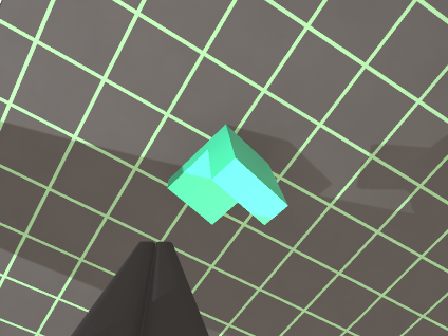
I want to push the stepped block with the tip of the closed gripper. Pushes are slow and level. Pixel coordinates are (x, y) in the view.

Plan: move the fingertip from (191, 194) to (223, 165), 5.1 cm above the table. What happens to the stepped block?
It slides, and turns clockwise by about 30° (seen from above).
